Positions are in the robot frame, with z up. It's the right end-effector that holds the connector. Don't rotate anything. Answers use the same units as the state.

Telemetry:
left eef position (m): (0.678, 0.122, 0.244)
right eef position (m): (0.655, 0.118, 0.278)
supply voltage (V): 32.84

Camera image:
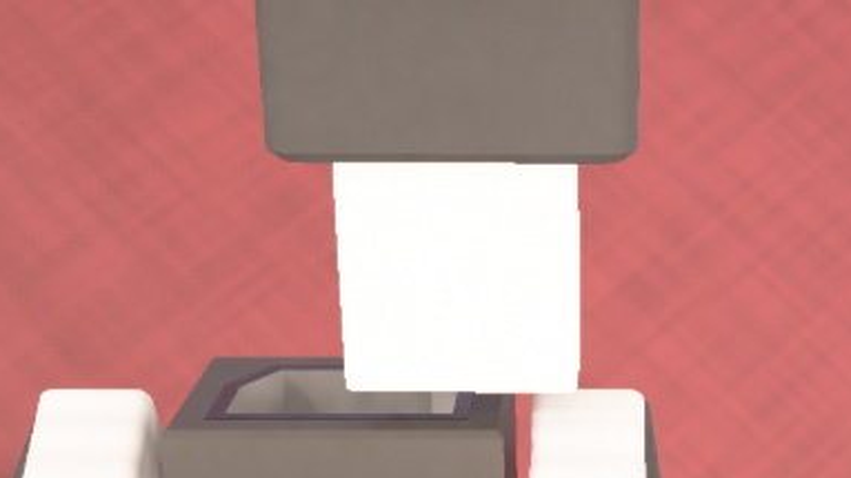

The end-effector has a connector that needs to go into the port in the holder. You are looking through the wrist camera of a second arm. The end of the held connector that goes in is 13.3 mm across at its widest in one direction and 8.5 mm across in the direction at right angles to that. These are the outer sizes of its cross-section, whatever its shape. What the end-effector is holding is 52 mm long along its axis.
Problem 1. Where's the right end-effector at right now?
(0.655, 0.118, 0.278)
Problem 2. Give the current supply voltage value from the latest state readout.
32.84 V
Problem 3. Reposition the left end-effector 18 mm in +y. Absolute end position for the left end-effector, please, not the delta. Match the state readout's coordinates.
(0.678, 0.140, 0.244)
